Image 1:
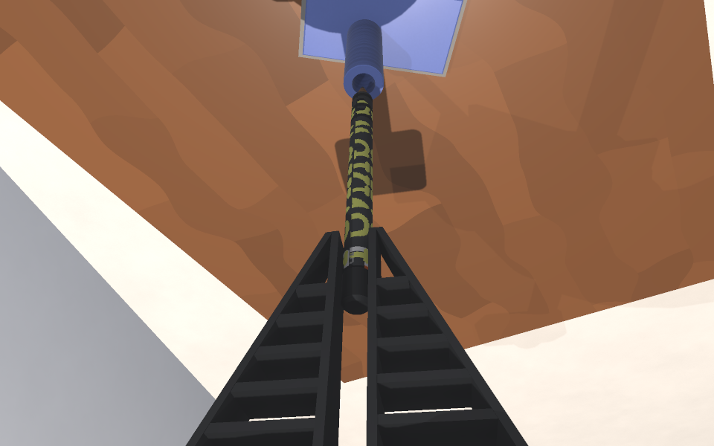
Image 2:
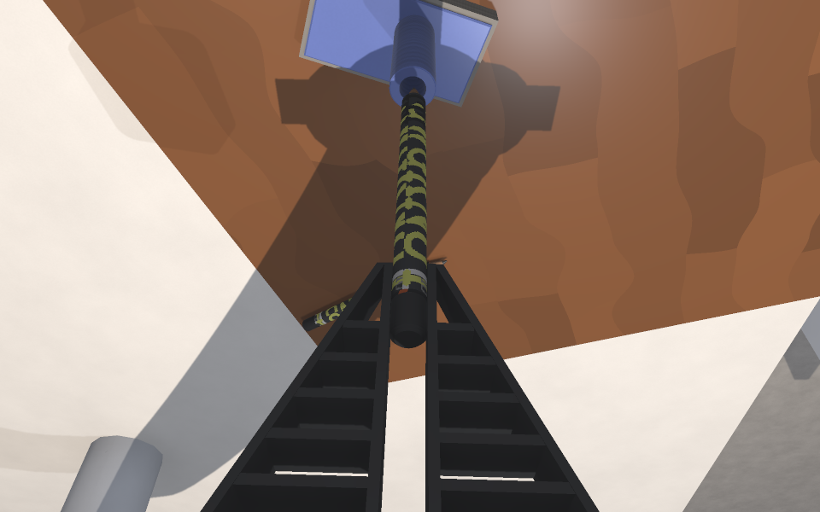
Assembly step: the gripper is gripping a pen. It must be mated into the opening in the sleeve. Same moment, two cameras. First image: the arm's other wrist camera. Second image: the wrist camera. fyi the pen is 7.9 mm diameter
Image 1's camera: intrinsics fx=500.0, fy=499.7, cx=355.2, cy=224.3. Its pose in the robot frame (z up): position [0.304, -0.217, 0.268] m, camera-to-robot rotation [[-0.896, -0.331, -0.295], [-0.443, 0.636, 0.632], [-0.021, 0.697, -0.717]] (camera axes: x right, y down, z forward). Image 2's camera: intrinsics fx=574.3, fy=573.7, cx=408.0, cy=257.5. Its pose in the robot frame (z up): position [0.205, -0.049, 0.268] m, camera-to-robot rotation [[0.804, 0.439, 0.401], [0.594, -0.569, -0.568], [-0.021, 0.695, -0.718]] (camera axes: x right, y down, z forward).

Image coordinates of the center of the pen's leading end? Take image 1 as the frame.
[362, 87]
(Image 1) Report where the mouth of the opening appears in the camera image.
[363, 84]
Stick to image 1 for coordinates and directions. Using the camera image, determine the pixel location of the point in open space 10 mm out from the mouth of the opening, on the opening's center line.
[363, 96]
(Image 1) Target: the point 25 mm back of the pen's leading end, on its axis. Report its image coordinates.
[361, 121]
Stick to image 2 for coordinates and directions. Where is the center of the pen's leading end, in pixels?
[414, 88]
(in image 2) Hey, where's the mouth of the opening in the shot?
[412, 88]
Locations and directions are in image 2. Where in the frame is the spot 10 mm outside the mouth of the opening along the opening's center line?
[412, 103]
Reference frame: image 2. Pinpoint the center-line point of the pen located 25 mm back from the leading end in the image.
[413, 127]
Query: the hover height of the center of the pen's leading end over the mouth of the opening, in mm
1.1
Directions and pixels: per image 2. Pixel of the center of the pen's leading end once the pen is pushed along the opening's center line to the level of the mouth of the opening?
[414, 87]
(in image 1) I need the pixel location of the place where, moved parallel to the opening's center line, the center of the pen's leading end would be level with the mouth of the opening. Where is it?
[362, 85]
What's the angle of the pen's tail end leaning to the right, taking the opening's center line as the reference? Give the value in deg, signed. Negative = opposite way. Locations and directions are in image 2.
0
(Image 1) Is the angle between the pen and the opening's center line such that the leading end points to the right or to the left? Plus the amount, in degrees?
0°
